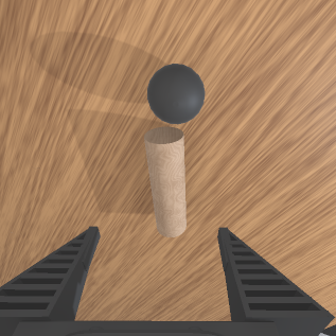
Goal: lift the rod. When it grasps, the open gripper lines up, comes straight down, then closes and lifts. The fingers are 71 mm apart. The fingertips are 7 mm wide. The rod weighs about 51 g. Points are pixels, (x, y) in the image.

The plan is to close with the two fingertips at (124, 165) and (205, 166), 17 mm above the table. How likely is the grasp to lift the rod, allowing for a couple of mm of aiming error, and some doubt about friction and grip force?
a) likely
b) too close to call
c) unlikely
a
